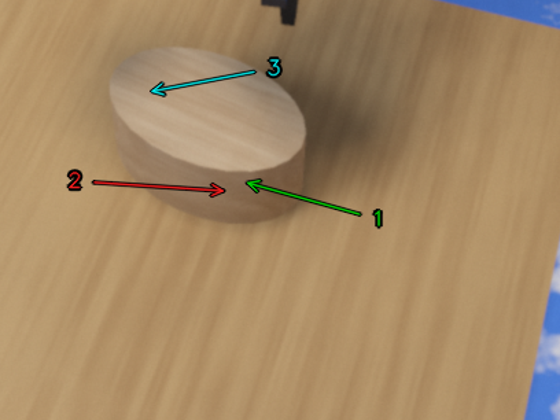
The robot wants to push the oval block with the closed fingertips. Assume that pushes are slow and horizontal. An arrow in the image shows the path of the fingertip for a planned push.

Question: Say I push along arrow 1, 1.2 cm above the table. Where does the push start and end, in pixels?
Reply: From [359, 214] to [248, 183]

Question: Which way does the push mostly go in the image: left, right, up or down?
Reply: left

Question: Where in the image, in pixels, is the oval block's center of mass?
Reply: [207, 134]

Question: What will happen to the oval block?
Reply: It slides, and turns clockwise by about 5° (seen from above).
